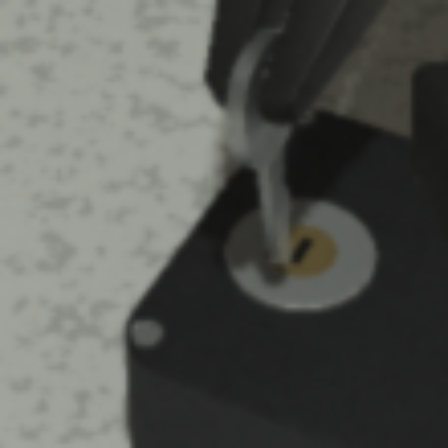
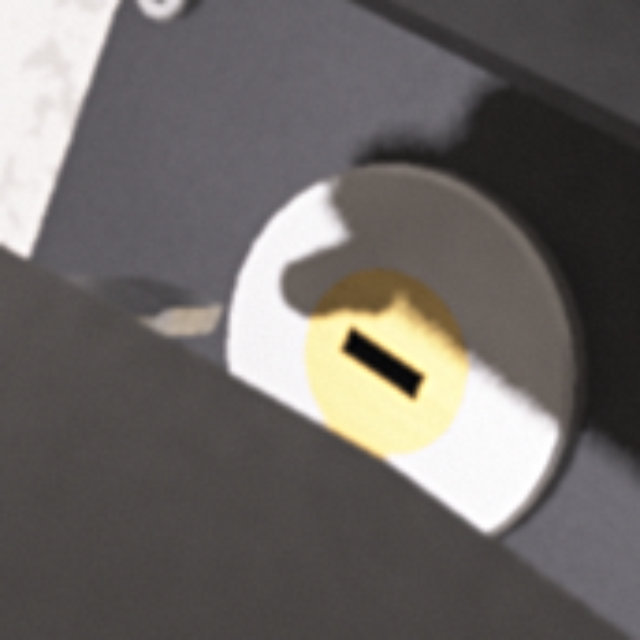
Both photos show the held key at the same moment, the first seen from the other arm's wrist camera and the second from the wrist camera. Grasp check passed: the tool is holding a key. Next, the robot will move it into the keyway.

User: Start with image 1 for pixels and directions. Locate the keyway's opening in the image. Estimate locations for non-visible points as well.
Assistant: [301, 250]
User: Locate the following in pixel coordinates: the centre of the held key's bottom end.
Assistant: [283, 260]
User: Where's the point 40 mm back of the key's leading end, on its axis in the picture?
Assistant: [258, 57]
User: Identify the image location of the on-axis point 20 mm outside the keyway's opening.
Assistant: [305, 164]
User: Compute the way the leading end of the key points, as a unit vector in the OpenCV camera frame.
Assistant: [0.10, 0.78, 0.62]
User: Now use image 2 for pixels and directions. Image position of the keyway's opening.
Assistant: [382, 362]
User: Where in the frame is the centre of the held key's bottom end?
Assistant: [207, 312]
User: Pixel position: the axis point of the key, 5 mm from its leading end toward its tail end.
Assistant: [157, 311]
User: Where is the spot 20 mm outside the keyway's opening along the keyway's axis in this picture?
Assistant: [151, 397]
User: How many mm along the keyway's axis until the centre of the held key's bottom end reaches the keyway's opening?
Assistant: 6 mm
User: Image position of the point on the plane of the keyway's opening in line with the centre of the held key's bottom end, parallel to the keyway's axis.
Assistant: [276, 303]
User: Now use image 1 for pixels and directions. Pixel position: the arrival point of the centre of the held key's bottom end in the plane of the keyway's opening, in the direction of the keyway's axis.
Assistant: [282, 287]
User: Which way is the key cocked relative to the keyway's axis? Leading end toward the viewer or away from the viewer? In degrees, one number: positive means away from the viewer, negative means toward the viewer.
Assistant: -5
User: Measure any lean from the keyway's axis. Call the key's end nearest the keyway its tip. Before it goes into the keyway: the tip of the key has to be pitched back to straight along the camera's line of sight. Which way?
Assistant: Away from the lens
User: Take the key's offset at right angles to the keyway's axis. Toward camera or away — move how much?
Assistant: 8 mm away from the camera.
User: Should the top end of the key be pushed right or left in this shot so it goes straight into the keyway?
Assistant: Right.
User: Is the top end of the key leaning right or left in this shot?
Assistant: Left.
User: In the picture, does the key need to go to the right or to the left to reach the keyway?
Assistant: It needs to go to the right.
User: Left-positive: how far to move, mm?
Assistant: -3 mm
